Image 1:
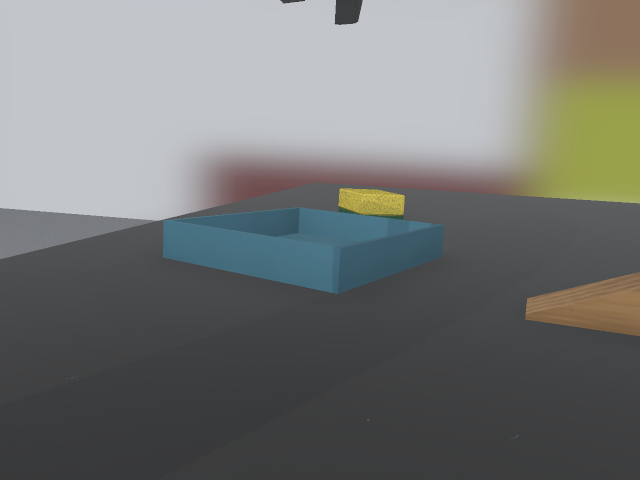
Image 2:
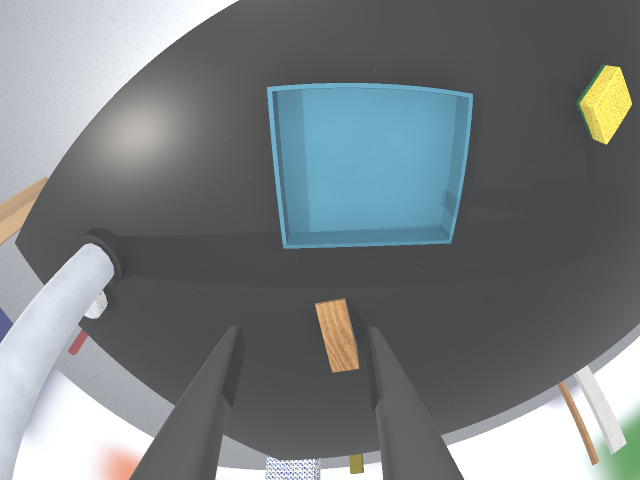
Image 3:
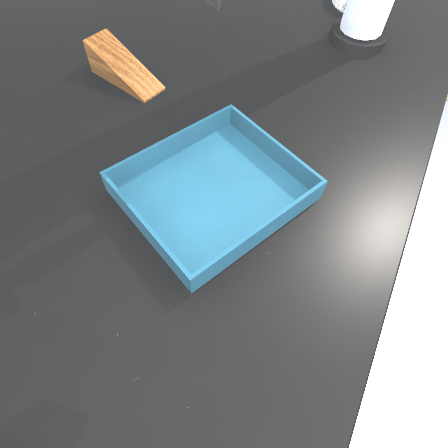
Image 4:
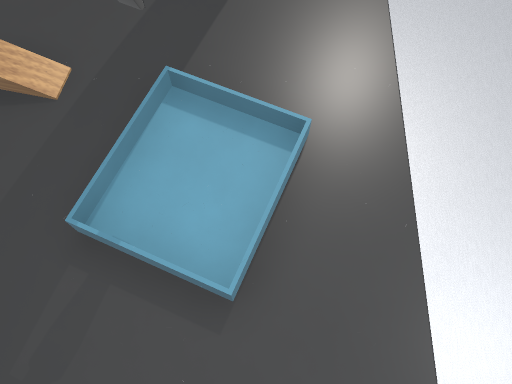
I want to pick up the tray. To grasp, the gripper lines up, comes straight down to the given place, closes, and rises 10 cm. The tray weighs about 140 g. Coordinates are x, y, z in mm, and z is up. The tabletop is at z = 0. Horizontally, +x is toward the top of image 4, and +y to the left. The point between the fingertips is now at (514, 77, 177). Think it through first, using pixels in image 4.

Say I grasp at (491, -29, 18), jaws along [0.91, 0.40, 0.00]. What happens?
Open fingertips: (287, 108) and (314, 157)
Their height above the table: 18 mm
Way in: clear.
The fingers overlap it by 11 mm from their tips.
They meet a corner or a slope.
That's too steep for friction to hold.
Answer: It slips out as the fingers close.
